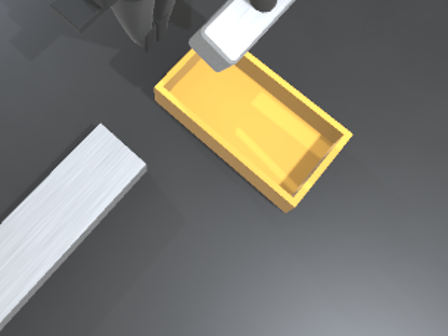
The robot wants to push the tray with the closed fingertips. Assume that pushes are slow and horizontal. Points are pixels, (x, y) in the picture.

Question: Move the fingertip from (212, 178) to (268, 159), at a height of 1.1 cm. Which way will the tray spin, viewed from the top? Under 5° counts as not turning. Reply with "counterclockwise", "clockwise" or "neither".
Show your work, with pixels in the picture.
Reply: In the picture, it goes mostly right.
The center of mass is at (248, 118).
The push's line passes below the center of mass.
Pushing right, below the center of mass, turns it counterclockwise.
Answer: counterclockwise
